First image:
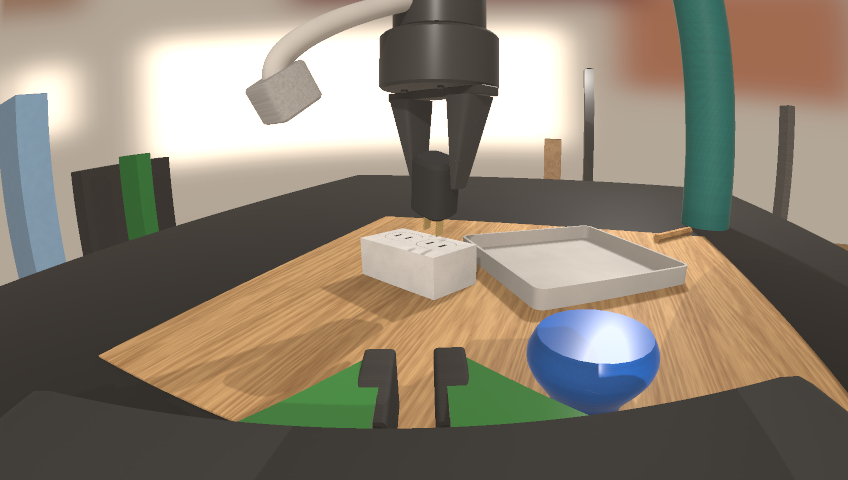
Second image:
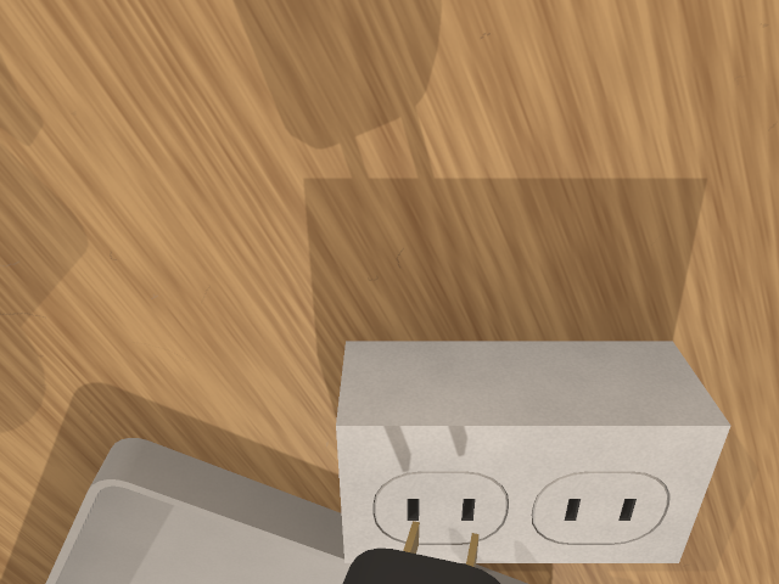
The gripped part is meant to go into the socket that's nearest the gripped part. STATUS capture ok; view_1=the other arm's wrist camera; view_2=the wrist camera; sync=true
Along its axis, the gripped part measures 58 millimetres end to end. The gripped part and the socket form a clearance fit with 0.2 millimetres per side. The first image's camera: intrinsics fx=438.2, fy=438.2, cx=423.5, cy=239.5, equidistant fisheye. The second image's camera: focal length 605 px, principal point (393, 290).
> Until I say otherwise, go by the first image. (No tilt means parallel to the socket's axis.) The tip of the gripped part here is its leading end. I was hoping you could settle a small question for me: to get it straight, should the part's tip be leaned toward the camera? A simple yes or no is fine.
Yes

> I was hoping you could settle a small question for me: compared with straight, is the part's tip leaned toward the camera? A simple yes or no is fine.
No

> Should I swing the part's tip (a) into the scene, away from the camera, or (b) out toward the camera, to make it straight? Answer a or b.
b

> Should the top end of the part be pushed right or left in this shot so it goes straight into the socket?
Left.

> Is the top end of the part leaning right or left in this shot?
Right.

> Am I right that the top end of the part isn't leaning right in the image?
No

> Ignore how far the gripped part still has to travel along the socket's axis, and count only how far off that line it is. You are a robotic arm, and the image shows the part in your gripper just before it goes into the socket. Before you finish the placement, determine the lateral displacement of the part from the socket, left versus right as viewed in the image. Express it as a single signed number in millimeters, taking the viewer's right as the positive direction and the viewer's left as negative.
-2 mm

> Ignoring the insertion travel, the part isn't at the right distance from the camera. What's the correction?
Move it farther from the camera.

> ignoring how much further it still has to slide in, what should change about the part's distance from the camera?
make it farther

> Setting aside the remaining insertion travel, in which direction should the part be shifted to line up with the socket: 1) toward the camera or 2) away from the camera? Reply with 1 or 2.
2
